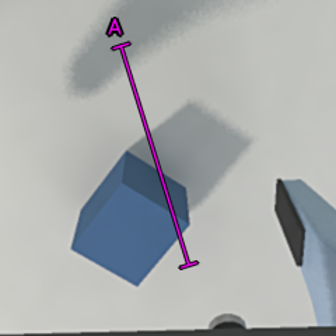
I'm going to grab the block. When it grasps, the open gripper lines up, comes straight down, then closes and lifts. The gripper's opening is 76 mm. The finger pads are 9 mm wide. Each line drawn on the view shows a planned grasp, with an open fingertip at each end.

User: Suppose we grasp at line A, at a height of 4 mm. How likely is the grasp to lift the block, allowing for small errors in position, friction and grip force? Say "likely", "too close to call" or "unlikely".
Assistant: unlikely
